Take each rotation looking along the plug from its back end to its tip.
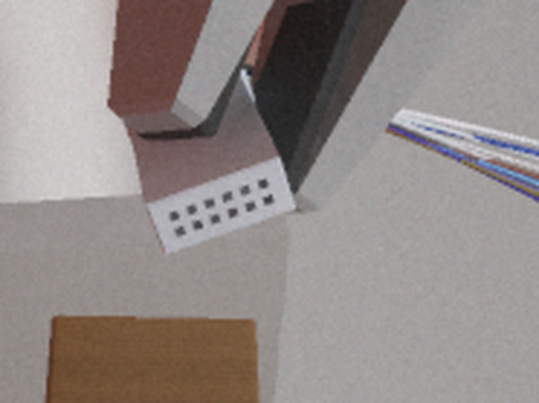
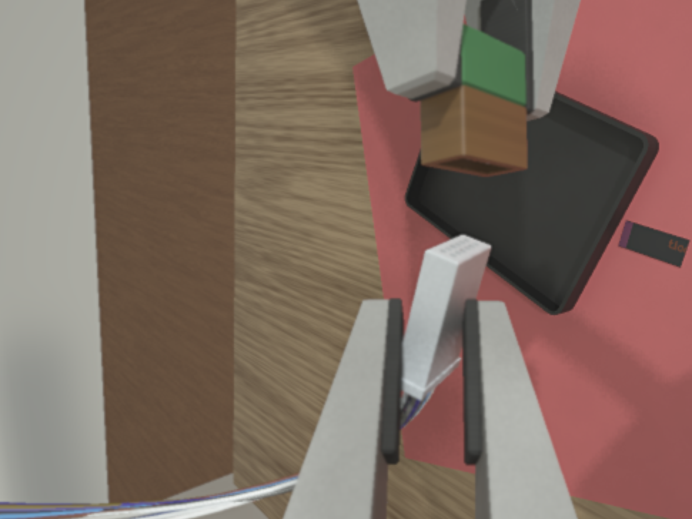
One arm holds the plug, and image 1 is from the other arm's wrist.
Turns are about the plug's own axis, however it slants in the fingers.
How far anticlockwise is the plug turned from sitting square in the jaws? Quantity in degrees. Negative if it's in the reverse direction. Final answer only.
28
